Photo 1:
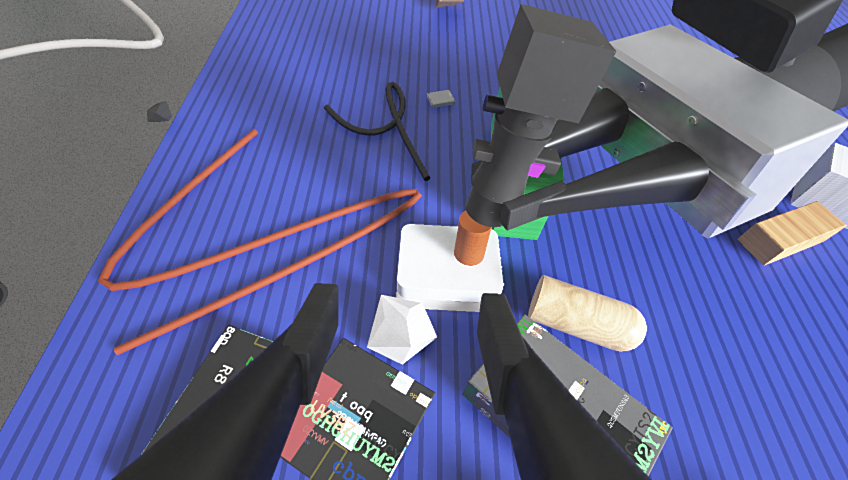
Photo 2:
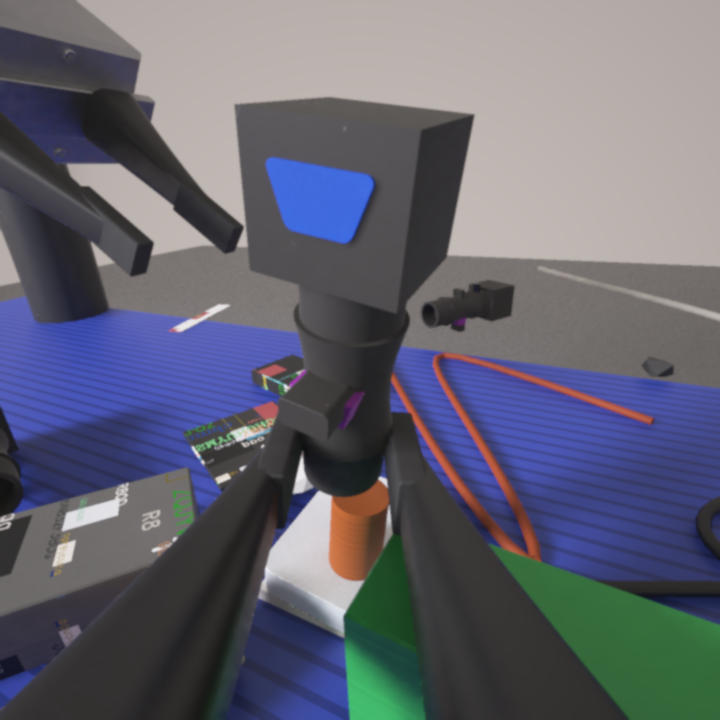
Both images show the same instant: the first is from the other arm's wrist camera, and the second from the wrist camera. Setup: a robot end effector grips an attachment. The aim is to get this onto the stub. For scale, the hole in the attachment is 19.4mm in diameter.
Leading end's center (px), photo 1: [487, 211]
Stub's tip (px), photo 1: [476, 220]
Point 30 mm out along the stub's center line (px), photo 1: [484, 178]
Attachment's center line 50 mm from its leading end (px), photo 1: [523, 126]
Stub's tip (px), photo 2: [360, 493]
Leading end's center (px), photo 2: [342, 464]
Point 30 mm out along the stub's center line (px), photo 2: [367, 413]
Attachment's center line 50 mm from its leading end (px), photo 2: [351, 319]
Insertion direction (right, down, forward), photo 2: [-0.07, 0.90, 0.44]
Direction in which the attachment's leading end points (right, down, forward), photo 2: [-0.06, 0.81, 0.59]
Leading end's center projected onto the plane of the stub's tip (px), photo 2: [340, 495]
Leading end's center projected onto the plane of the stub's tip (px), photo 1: [483, 227]
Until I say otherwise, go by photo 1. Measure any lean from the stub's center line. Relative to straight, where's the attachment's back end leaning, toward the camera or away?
It's leaning away from the camera.
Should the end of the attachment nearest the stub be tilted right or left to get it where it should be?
right
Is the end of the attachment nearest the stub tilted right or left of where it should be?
left
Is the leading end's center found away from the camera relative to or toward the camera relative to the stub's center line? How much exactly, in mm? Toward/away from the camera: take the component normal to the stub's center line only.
Toward, 4.2 mm
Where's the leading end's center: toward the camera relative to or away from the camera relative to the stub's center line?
Toward
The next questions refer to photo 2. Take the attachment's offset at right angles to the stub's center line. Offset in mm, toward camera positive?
1.3 mm
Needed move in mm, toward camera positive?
-1.3 mm
